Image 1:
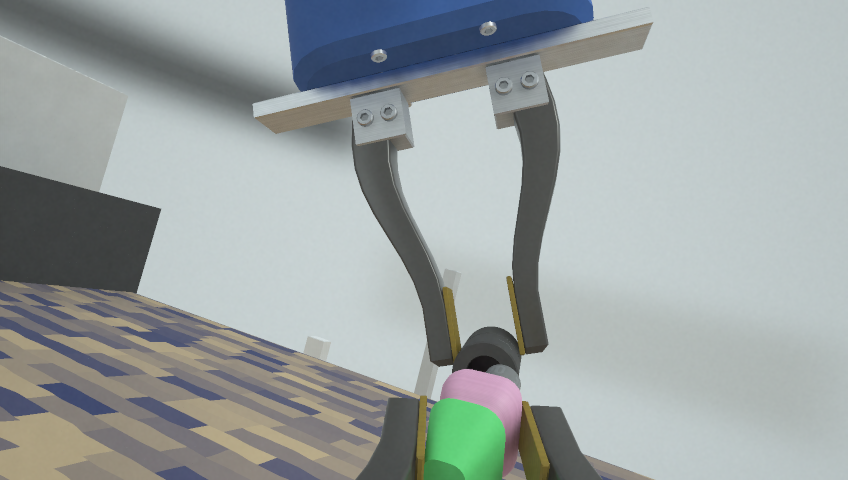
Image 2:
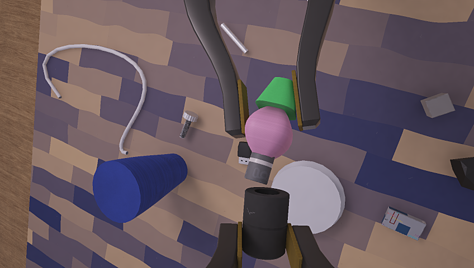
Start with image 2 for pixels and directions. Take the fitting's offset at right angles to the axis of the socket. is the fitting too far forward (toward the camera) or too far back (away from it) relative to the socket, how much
too far back, 0.9 mm
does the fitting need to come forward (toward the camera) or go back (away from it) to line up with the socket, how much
forward, 0.9 mm
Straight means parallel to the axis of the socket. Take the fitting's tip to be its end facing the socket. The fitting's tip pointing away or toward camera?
toward
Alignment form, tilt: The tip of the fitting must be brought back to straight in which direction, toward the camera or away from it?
The tip must be brought back 11° away from the camera.
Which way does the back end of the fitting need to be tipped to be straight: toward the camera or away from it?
The back end needs to be tipped toward the camera.
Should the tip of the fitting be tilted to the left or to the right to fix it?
The tip should be tilted to the right.
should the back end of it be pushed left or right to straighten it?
left
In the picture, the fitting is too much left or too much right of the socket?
Too much left
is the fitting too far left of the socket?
yes
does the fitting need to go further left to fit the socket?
no
